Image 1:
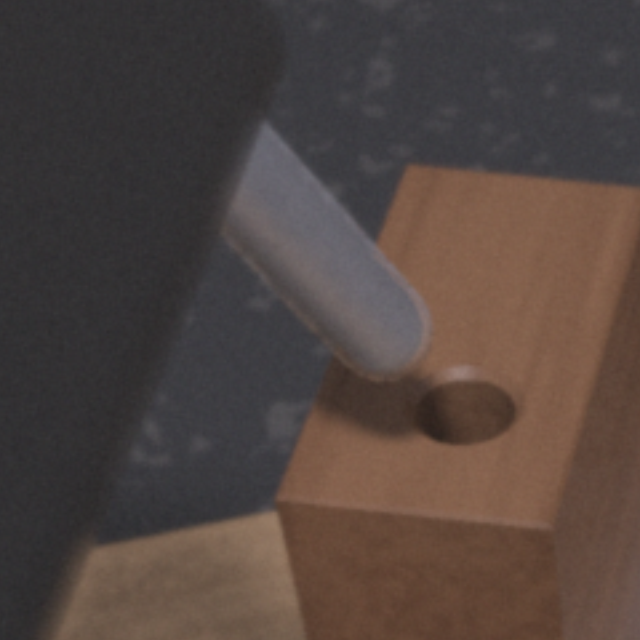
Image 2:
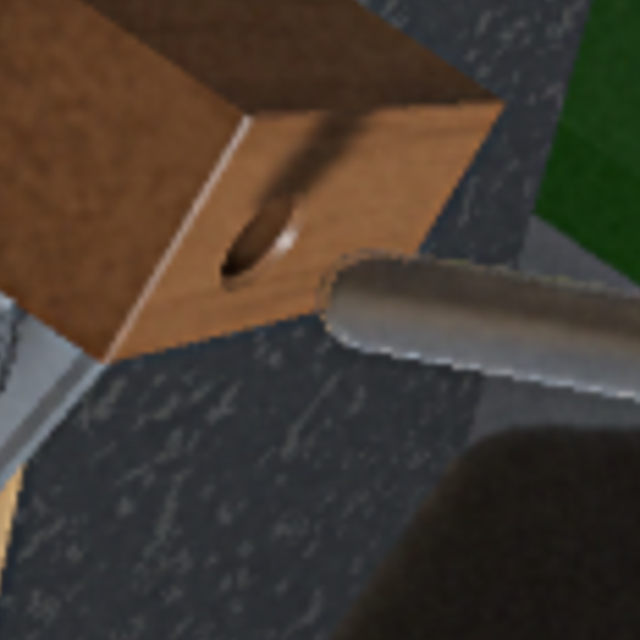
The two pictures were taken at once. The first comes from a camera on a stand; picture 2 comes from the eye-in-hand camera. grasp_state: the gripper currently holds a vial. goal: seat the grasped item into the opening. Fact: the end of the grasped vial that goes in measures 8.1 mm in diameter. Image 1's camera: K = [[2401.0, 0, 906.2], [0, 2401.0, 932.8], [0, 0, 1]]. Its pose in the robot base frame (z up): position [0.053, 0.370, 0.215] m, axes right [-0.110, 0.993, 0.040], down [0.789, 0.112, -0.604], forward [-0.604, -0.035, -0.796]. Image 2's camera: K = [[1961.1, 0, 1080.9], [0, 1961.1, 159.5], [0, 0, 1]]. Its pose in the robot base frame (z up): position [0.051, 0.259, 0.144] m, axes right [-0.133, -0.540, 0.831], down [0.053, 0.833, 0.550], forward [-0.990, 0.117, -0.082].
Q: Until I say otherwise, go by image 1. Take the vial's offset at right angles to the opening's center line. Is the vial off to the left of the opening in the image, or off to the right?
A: It's off to the left.
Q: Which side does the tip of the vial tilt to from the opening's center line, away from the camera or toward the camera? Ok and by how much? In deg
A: away, 1°
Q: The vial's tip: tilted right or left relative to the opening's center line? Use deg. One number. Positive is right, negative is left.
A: +28
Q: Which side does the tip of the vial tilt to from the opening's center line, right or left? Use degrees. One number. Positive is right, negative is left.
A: +28
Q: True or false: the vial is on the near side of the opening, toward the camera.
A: True
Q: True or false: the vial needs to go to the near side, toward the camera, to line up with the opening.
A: False
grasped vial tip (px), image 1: (410, 361)
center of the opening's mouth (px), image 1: (464, 405)
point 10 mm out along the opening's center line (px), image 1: (451, 310)
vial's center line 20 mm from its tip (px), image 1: (253, 190)
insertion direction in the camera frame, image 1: [-0.04, 0.60, 0.80]
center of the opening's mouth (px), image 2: (264, 240)
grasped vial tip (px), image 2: (329, 291)
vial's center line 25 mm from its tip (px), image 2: (601, 338)
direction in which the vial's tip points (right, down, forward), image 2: [-0.95, -0.13, 0.29]
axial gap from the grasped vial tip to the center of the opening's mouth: 9.4 mm
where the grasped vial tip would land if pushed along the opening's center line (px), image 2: (236, 227)
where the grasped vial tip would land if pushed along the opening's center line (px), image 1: (424, 449)
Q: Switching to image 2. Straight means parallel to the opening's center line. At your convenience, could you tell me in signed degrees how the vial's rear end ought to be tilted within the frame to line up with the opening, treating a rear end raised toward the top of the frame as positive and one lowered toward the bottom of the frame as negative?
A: -20°
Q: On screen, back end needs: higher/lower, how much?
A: Lower, 20°
